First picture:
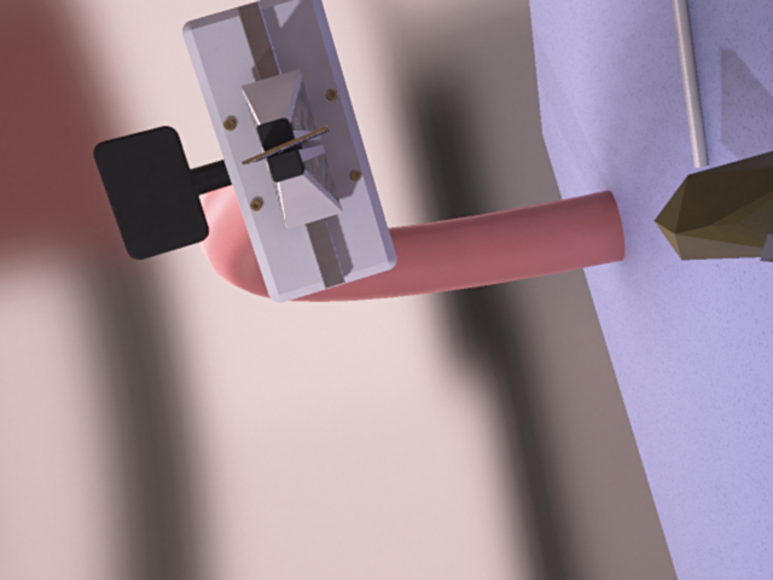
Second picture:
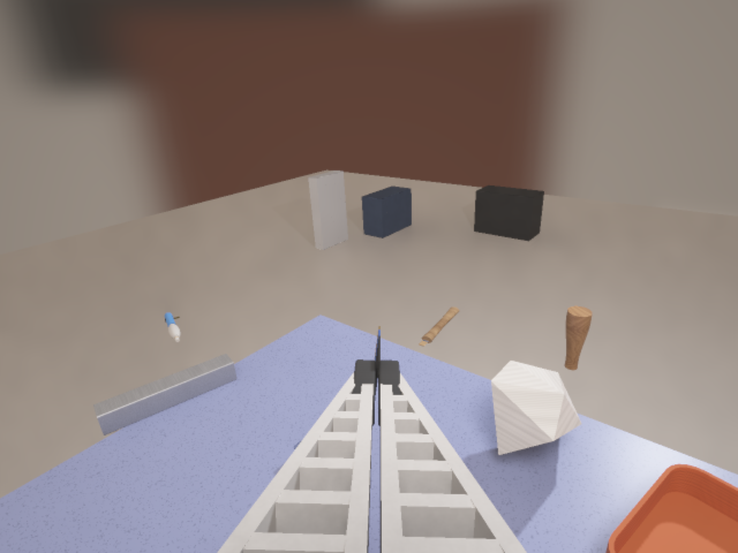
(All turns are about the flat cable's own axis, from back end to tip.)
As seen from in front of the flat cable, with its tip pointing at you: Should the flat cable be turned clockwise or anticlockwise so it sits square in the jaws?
Clockwise
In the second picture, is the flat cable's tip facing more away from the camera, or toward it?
Away
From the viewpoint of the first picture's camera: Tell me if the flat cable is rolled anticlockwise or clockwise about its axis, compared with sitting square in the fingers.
Anticlockwise
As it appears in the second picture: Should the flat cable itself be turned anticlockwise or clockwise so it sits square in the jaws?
Anticlockwise
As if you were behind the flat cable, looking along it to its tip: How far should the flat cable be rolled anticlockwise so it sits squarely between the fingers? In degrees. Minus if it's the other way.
6
